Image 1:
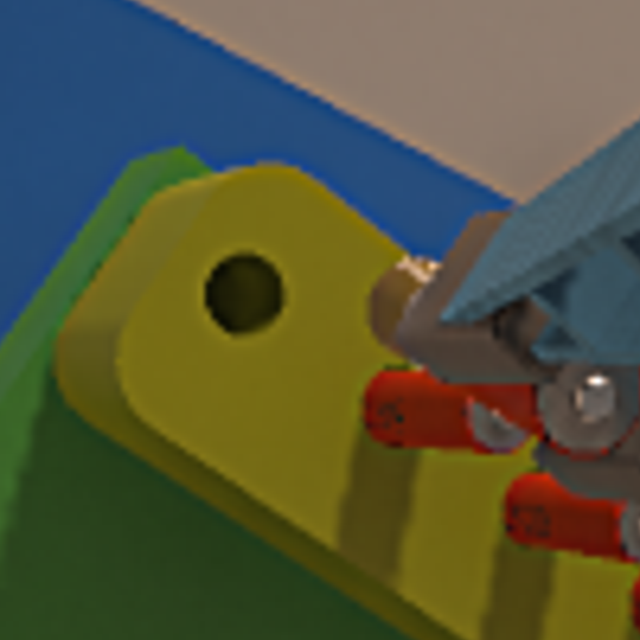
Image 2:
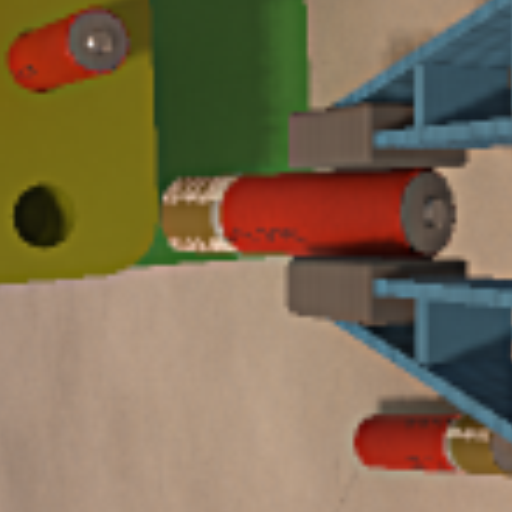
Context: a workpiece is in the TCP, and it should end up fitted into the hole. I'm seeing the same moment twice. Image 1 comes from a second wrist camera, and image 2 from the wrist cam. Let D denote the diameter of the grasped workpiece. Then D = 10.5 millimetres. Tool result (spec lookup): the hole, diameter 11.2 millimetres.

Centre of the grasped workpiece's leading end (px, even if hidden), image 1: x=413, y=307
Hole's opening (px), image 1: x=245, y=294
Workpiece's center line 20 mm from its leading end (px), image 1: x=483, y=341
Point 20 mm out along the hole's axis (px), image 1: x=308, y=289
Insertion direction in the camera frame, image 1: [-0.55, 0.05, 0.83]
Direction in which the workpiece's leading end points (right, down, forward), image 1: [-0.42, -0.14, 0.90]
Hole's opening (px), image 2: x=44, y=216
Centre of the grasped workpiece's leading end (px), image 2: x=188, y=214
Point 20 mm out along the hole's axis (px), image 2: x=85, y=216
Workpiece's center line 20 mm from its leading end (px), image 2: x=286, y=213
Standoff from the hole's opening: 0.0514 m
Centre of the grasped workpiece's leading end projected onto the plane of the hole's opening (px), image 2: x=65, y=214
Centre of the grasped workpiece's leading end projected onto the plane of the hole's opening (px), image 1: x=230, y=317
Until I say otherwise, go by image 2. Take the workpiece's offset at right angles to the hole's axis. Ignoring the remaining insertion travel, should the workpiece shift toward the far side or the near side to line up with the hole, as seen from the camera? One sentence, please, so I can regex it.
It should shift toward the near side.
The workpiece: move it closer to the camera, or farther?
Closer
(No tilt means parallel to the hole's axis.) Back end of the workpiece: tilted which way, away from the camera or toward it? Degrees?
Away from the camera, 14°
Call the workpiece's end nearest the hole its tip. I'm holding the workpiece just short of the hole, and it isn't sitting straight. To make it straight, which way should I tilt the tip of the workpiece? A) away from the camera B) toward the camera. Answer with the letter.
A
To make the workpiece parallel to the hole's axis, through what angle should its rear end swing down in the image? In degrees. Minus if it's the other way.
0
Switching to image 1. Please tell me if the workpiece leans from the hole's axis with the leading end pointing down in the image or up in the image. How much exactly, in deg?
10° up
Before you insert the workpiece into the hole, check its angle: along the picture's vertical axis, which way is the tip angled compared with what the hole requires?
Up
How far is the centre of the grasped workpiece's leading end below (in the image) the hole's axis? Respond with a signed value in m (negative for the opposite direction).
0.0028
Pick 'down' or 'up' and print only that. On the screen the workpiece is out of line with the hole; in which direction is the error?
down
